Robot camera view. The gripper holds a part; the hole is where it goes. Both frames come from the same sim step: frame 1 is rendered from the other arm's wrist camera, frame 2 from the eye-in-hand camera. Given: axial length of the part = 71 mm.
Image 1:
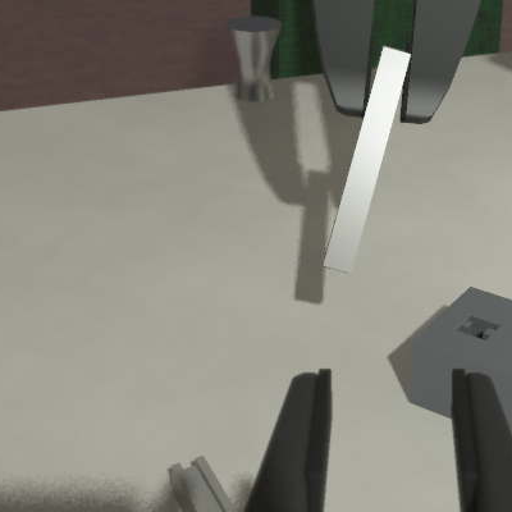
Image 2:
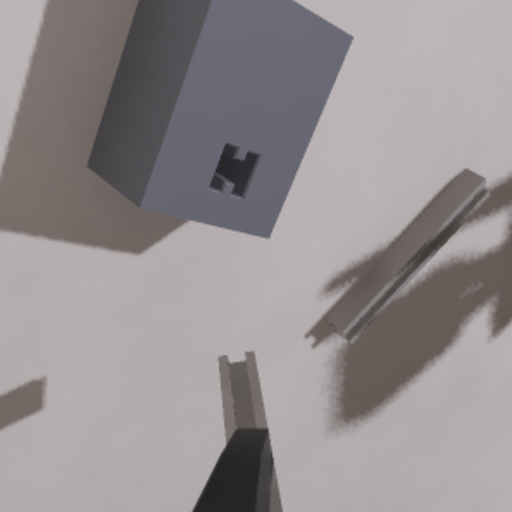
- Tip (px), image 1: [336, 269]
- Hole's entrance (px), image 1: [477, 326]
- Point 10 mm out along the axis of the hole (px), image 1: [479, 297]
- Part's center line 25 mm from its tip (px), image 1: [357, 191]
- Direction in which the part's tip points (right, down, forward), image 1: [-0.26, 0.95, -0.17]
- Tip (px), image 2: [239, 369]
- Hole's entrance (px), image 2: [234, 172]
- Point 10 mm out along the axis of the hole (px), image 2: [262, 191]
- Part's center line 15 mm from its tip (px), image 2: [243, 399]
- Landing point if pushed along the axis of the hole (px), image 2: [211, 344]
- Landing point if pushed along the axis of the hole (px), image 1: [335, 303]
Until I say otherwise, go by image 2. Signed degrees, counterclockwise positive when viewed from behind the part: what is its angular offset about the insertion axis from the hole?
+32
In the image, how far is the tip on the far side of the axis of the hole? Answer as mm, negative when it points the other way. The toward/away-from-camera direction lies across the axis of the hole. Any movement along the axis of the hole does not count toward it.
+27
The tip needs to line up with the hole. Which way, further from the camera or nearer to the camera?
Nearer
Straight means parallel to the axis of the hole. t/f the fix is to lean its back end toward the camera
false
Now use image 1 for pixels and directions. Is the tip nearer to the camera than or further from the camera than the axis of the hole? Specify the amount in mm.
9 mm further
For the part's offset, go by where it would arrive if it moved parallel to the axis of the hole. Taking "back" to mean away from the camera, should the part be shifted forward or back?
forward
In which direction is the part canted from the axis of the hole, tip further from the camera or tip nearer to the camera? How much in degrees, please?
32 deg nearer
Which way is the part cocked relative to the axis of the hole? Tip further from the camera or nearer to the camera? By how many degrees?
32 deg nearer
